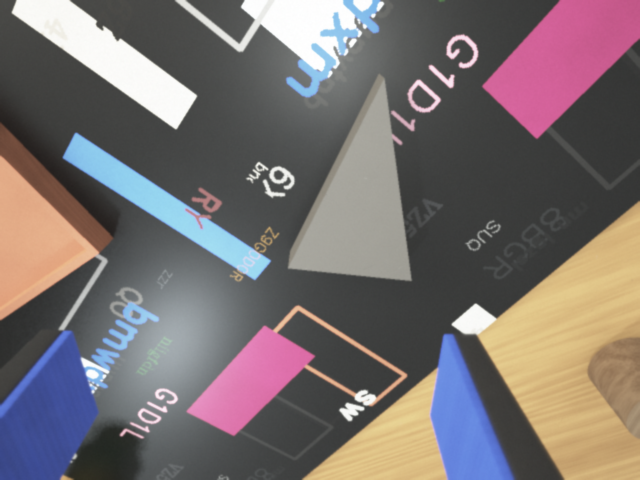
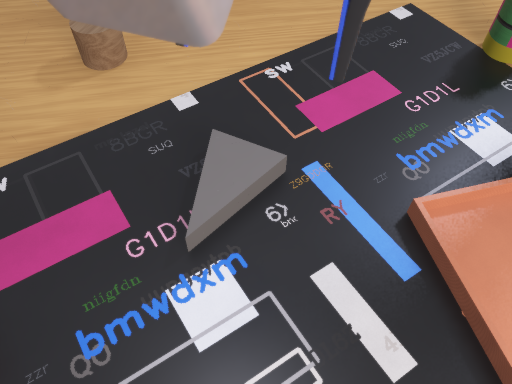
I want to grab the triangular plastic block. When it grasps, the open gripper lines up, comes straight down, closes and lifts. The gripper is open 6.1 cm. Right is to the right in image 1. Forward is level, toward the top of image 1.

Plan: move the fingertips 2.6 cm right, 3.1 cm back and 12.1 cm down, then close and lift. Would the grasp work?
Yes.

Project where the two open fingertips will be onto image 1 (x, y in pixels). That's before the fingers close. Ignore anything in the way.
(289, 231) and (421, 232)

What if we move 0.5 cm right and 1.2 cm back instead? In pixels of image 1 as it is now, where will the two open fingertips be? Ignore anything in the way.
(130, 419) and (455, 422)
